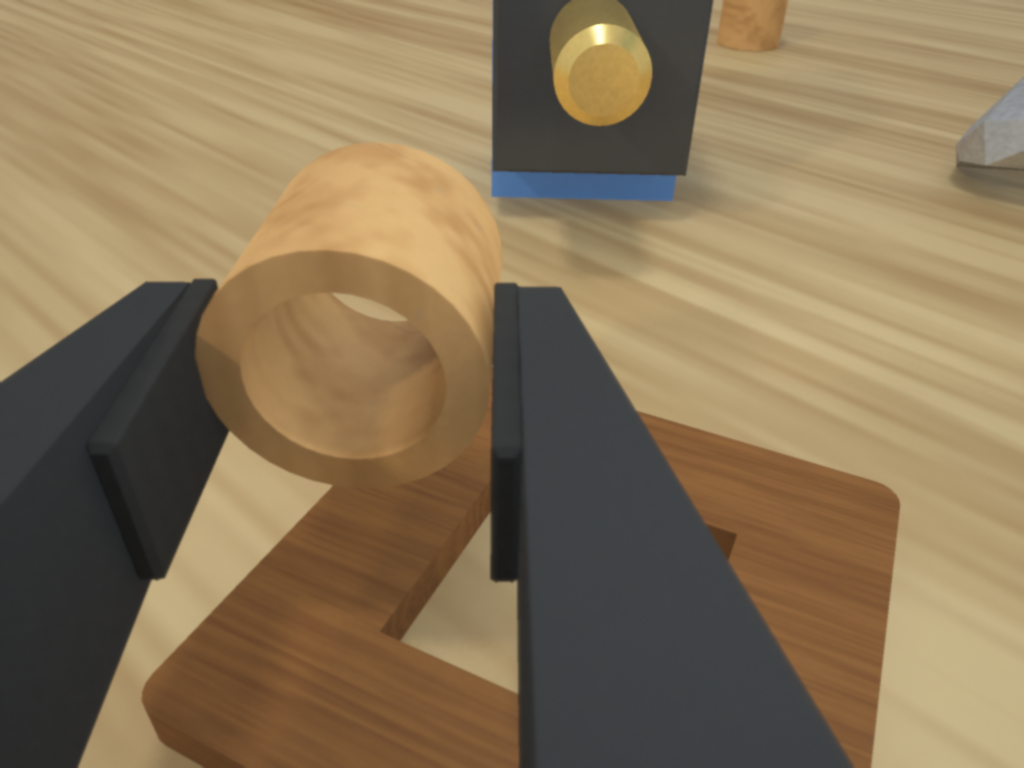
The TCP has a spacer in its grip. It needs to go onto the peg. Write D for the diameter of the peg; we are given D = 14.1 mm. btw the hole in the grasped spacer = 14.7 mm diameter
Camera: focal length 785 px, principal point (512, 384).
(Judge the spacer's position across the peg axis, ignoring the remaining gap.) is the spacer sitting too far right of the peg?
no
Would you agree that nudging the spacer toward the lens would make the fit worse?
No
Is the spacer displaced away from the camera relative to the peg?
Yes
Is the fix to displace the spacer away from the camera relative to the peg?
No
